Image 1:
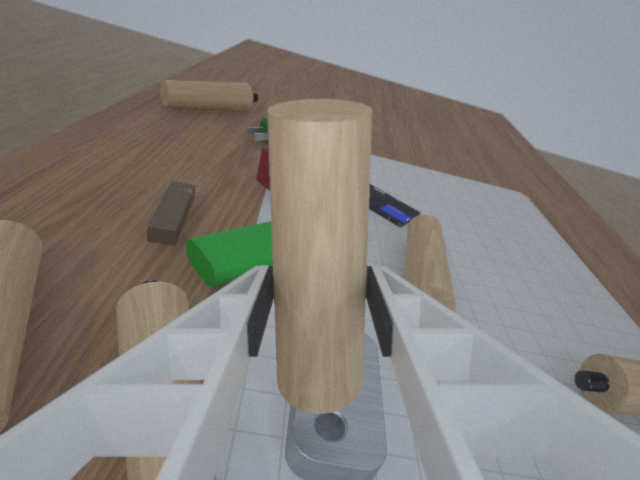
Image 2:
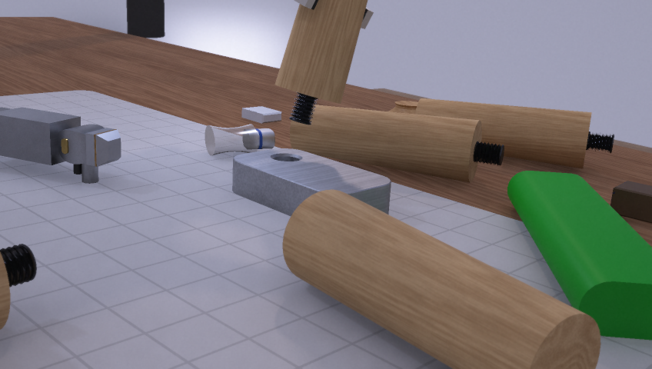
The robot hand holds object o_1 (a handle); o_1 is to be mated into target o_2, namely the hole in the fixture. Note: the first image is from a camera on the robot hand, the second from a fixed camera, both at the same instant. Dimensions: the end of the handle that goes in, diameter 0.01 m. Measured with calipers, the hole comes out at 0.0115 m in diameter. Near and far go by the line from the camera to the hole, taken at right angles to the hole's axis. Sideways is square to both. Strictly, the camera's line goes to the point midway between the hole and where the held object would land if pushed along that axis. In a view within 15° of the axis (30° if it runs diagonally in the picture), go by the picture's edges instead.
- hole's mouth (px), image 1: x=330, y=424
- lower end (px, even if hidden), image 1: x=319, y=400
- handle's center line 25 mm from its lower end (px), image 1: x=319, y=348
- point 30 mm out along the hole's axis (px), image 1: x=354, y=374
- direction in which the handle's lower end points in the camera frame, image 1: [0.00, 0.87, 0.50]
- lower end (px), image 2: x=300, y=122
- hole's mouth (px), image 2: x=286, y=157
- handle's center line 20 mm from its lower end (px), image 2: x=313, y=75
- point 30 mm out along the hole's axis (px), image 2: x=289, y=85
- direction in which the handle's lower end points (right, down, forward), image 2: [-0.28, 0.95, 0.15]
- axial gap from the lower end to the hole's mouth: 14.0 mm
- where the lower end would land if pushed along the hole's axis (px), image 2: x=298, y=154
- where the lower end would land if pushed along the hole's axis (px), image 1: x=310, y=423
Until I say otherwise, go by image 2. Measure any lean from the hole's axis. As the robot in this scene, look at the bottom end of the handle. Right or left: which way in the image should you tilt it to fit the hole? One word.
right
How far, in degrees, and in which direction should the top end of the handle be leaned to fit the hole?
13° to the left
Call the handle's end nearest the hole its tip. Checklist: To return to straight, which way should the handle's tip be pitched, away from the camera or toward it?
The tip should be pitched 7° away from the camera.
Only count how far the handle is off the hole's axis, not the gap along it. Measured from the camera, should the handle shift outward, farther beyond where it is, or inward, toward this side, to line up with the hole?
Inward
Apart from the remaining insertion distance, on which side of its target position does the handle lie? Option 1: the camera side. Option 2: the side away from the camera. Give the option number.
2
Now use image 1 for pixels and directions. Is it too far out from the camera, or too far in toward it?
Too far in toward the camera, 3.7 mm.
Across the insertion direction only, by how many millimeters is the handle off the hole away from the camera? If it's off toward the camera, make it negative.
-3.7 mm
